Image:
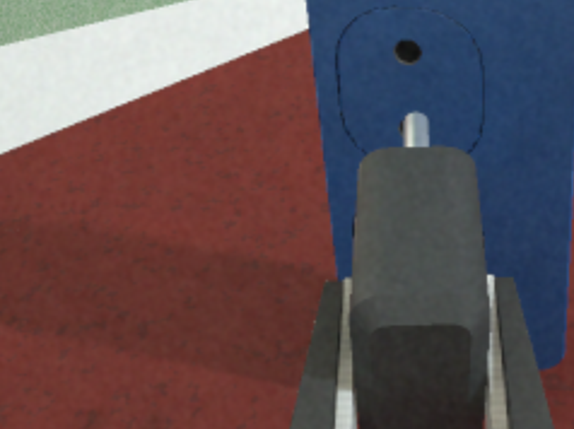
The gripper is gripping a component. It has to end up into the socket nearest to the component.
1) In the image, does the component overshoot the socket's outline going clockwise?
Yes.
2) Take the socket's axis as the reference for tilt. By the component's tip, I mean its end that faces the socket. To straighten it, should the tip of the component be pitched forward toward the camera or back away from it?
The tip should be pitched back away from the camera.
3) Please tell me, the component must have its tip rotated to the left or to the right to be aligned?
To the right.
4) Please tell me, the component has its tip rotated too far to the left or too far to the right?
Too far to the left.
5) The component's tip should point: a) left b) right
b
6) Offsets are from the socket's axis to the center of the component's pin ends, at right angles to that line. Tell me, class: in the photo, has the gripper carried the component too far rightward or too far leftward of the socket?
It has carried it too far rightward.
